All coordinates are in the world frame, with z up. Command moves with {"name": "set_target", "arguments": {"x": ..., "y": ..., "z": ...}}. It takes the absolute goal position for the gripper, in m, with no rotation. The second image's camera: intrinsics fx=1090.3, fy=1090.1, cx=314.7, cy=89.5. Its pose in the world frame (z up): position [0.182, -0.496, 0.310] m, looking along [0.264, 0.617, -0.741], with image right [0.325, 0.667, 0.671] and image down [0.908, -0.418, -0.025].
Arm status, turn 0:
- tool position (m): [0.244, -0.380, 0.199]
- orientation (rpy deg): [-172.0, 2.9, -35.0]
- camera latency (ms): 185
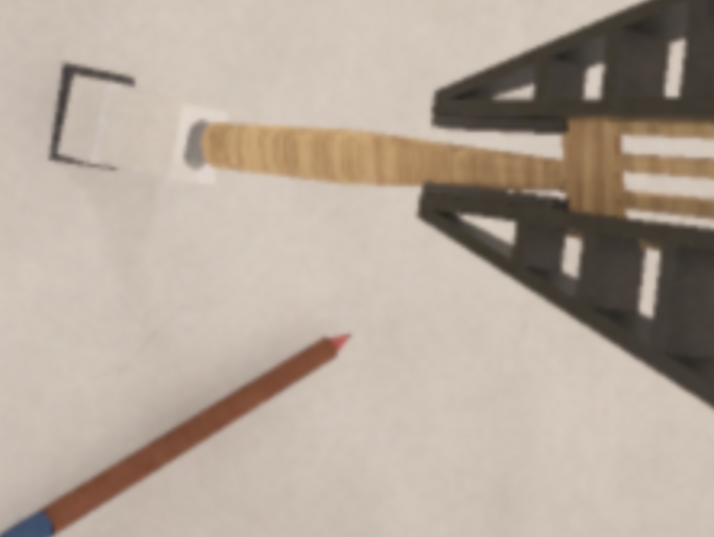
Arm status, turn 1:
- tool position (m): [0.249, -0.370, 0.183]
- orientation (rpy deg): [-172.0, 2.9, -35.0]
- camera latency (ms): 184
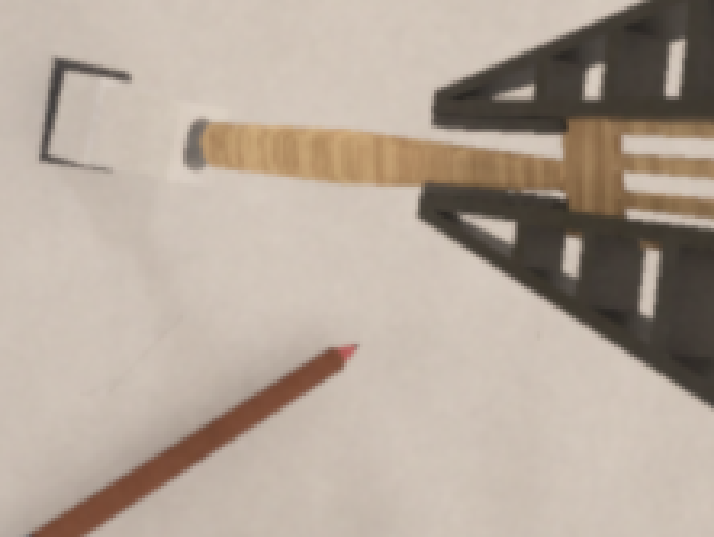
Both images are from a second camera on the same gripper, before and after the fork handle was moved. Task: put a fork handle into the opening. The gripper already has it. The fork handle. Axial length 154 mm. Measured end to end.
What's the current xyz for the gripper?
[0.249, -0.370, 0.183]
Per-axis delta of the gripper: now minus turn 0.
[0.005, 0.010, -0.016]
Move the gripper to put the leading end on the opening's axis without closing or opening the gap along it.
{"name": "set_target", "arguments": {"x": 0.249, "y": -0.371, "z": 0.183}}
